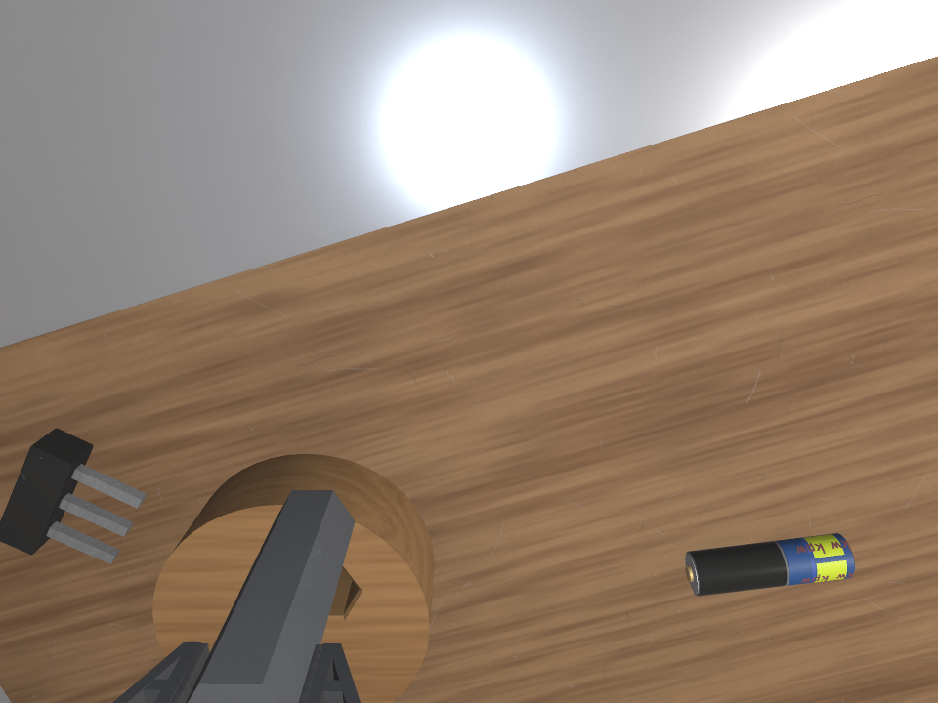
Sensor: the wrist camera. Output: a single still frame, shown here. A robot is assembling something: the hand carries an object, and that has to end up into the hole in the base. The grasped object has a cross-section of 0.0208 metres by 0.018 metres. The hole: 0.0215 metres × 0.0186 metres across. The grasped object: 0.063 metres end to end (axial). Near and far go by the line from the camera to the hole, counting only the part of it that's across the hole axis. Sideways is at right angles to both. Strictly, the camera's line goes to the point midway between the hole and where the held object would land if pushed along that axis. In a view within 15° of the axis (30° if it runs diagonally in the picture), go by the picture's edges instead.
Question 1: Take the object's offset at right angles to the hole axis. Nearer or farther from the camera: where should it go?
farther
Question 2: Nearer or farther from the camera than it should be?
nearer
